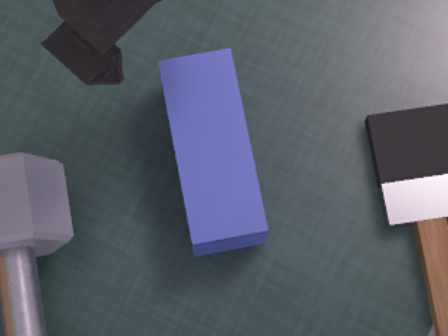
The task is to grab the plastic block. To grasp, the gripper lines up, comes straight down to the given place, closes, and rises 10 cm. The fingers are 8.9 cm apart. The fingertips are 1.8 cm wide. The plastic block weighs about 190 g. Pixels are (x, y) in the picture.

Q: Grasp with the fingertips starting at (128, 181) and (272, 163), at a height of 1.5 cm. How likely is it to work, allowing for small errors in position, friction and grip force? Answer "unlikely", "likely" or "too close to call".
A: likely
